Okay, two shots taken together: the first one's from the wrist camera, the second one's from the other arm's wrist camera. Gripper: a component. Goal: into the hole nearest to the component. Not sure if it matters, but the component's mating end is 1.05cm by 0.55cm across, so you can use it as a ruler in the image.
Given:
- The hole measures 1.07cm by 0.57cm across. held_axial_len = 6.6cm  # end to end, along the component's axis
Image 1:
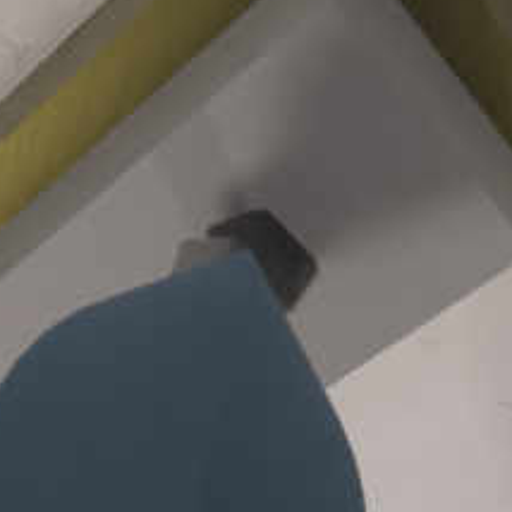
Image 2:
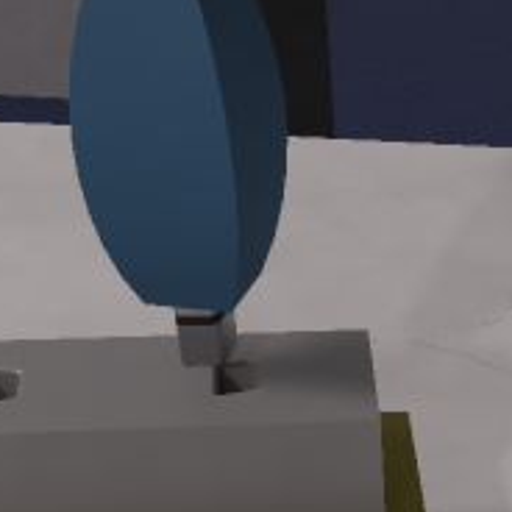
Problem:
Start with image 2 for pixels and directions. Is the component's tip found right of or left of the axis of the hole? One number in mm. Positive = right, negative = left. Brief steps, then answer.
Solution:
Tip at (212, 352), hole at (236, 376)
Gap along the axis ≈ 2.8 mm
Pushed straight in, it lands at (214, 372)
Its miss has a component of 20.6 px left
Scale that way ≈ 7.26 px/mm
Offset = 20.6 / 7.26 = 2.8 mm
Answer: -2.8
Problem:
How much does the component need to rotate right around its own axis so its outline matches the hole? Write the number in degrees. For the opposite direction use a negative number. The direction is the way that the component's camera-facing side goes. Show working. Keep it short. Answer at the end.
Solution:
Across its tip, its midline runs from (194, 350) to (230, 354)
Matched to the hole, that would run from (193, 353) to (231, 351)
So it's rolled about 18° left
Answer: 18
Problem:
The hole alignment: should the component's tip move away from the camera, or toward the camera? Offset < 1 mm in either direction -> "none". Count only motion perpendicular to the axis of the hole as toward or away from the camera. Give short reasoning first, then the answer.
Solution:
Image 2: tip at (212, 352), hole at (236, 376)
Image 1: tip at (232, 279), hole at (270, 256)
Let g be the gap along the axis, d the offset away from image 2's camera, and s the offset to the right in image 2
s ≈ -2.8 mm
In image 2 it looks 3.2 mm out along the axis: 0.91 g + 0.42 d = 3.2
In image 1 it looks -2.9 mm across the axis (right is positive): -0.83 d + 0.56 s = -2.9
Solving: g = 2.8 mm, d = 1.6 mm
Answer: Toward
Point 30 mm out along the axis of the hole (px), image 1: (230, 469)
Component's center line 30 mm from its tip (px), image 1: (183, 500)
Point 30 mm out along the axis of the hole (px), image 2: (208, 146)
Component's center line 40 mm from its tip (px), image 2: (170, 27)
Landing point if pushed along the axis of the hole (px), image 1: (236, 262)
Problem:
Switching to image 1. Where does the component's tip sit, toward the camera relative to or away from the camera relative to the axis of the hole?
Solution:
Away
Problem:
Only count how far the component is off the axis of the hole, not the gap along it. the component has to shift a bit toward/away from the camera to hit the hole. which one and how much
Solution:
toward, 1.5 mm
